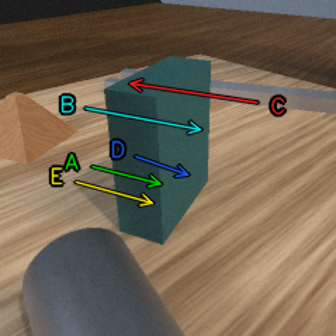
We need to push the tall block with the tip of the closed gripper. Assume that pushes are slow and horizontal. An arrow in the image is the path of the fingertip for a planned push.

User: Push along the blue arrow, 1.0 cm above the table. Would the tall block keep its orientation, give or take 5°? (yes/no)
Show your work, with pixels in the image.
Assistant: The push goes from (135, 156) to (187, 174).
In the image, it goes mostly right.
The center of mass is at (166, 144). Projected to the push's height, it's at (167, 188).
The push's line passes above the center of mass.
Pushing right, above the center of mass, turns it clockwise.
Answer: no
